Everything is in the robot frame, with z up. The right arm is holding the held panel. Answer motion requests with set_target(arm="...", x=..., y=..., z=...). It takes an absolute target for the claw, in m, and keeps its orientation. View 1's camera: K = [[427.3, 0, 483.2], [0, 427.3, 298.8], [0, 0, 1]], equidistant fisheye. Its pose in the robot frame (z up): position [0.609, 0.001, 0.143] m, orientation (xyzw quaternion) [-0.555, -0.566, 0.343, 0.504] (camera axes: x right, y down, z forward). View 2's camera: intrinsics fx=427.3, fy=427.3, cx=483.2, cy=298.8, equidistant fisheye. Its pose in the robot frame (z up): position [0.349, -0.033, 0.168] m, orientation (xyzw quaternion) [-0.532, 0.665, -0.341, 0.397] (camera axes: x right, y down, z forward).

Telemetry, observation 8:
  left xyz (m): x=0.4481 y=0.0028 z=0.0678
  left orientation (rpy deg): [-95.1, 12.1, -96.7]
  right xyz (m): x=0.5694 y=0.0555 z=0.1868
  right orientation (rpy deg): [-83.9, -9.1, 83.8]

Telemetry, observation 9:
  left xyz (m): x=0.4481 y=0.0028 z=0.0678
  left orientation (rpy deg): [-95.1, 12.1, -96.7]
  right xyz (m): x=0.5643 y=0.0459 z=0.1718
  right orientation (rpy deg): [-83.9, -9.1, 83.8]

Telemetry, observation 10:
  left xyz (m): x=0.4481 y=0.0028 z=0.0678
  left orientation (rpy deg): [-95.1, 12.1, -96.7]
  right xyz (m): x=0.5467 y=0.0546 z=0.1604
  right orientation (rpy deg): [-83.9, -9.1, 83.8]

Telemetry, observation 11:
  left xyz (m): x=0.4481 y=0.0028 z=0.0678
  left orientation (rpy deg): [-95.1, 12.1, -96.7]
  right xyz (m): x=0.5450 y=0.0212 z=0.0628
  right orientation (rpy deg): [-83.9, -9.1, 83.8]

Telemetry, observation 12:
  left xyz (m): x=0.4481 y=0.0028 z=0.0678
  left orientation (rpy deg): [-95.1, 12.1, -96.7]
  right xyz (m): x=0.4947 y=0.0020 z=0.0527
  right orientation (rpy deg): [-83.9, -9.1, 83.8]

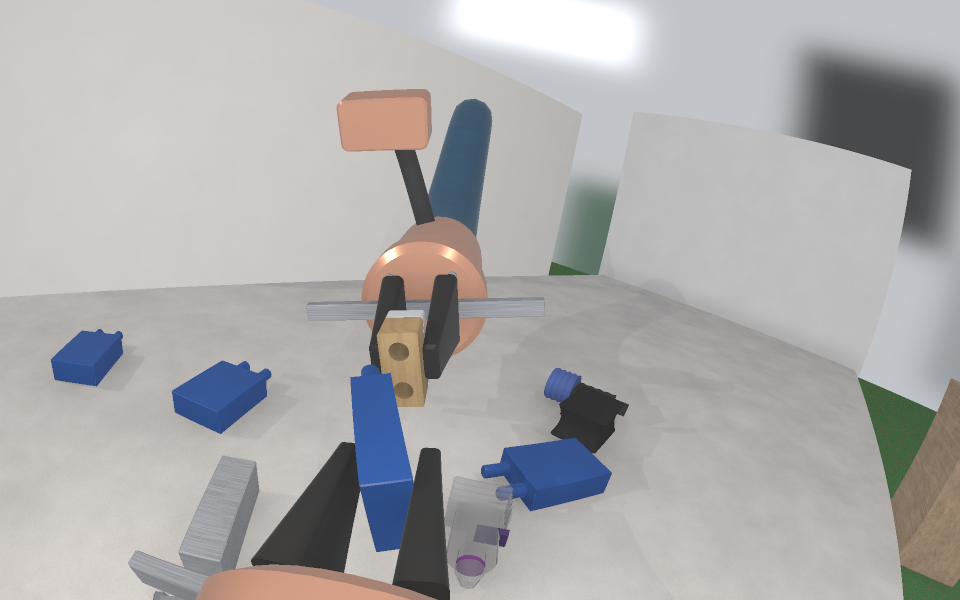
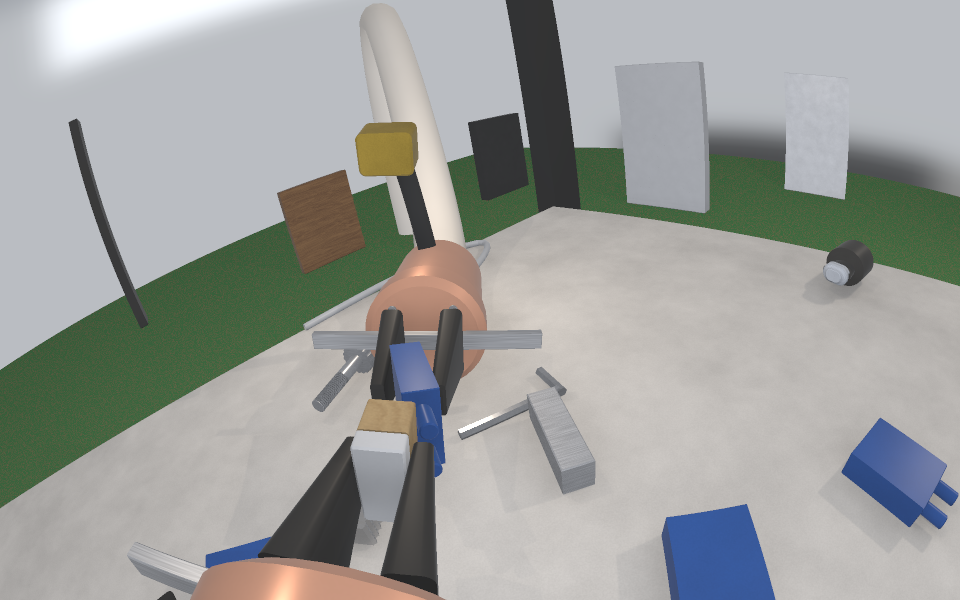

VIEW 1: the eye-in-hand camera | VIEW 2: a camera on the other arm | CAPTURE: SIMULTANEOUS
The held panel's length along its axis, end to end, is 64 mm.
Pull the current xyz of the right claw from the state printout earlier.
x=0.4947 y=0.0020 z=0.0527

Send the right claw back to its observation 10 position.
set_target(arm="right", x=0.5467, y=0.0546, z=0.1604)

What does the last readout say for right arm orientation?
[-83.9, -9.1, 83.8]
